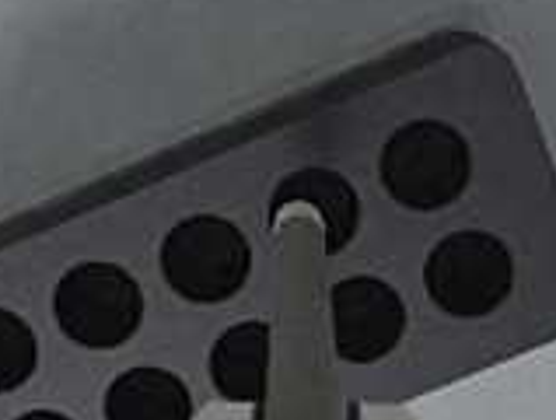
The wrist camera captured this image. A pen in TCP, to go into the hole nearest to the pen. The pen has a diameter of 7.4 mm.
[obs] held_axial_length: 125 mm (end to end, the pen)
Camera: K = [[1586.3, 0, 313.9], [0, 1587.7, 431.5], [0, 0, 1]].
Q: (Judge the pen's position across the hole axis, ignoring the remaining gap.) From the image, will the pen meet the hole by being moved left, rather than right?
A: No
